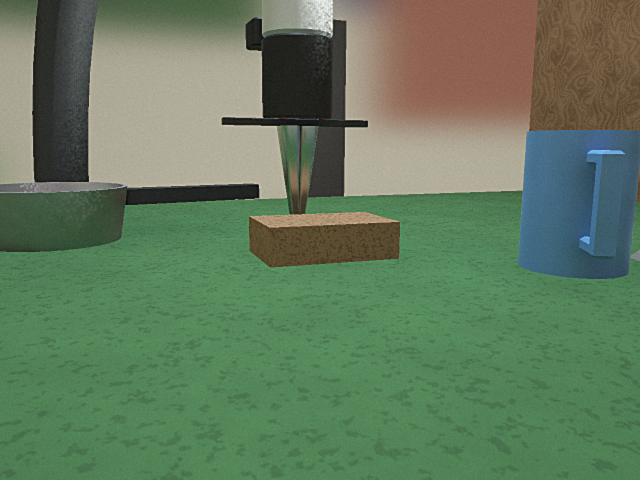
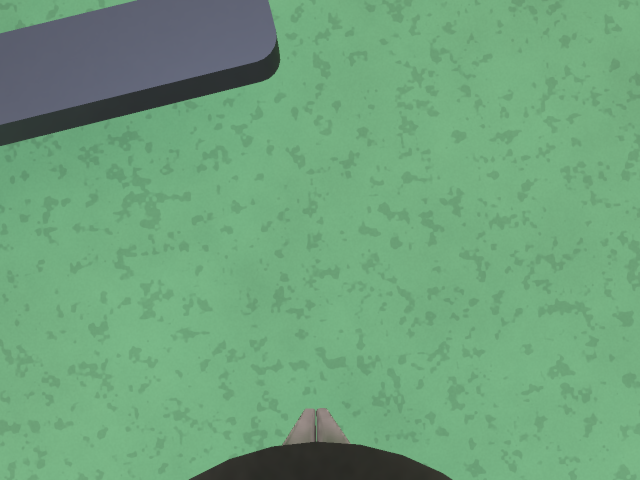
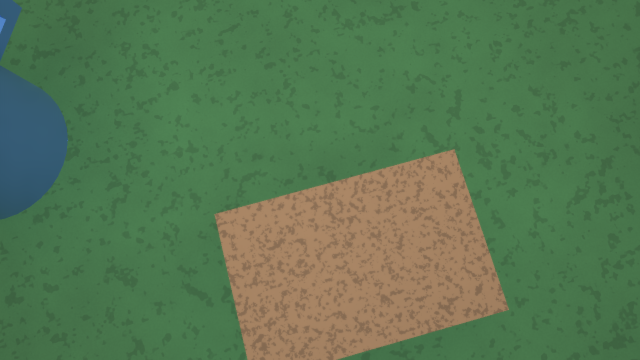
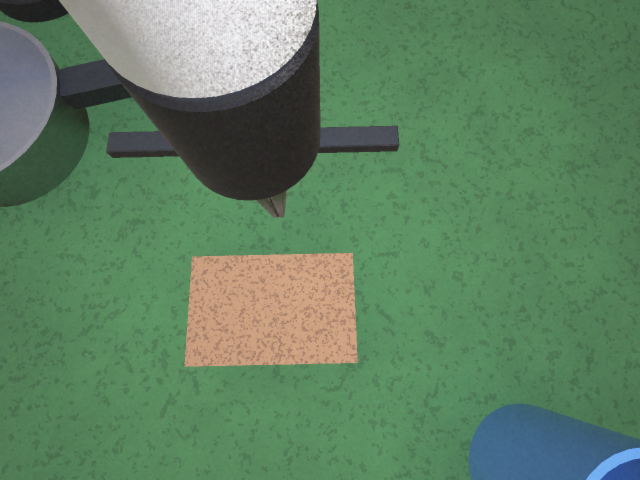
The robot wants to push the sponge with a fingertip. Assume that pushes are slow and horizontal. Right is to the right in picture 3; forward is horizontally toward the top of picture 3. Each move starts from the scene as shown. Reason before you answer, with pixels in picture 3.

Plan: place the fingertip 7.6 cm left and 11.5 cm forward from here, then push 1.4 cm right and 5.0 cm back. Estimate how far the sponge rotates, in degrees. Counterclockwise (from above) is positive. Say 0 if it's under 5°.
Center of mass: [355, 259]
Path: [222, 146] to [248, 258]
Looking along the push, its line passes 4.4 cm right of the center of mass.
Pushing on the right turns it counterclockwise.
Answer: 18

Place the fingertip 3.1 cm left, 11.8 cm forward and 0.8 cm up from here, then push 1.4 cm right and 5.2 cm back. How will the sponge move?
Center of mass: [355, 259]
Path: [319, 134] to [353, 254]
The line of the push goes through the center of mass.
That leaves almost no lever to turn it.
Answer: It slides along with almost no turn.

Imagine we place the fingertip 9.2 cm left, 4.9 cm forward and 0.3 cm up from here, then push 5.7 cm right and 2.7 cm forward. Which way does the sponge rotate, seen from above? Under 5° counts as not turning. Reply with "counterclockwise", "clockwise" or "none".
Center of mass: [355, 259]
Path: [175, 297] to [310, 232]
Looking along the push, its line passes 1.9 cm left of the center of mass.
Pushing on the left turns it clockwise.
Answer: clockwise
